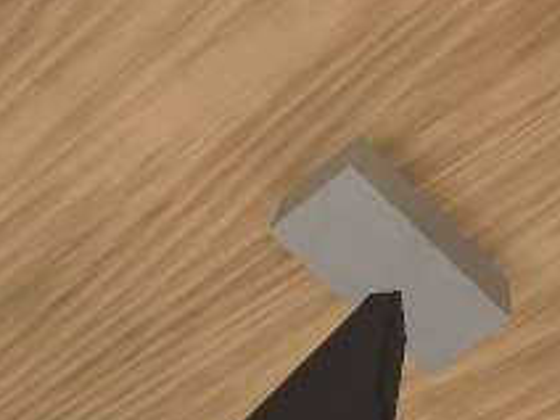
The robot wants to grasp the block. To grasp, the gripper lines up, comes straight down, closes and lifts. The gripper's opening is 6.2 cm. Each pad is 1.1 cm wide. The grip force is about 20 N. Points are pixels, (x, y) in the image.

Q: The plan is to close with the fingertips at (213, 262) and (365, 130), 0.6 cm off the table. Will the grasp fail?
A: No.
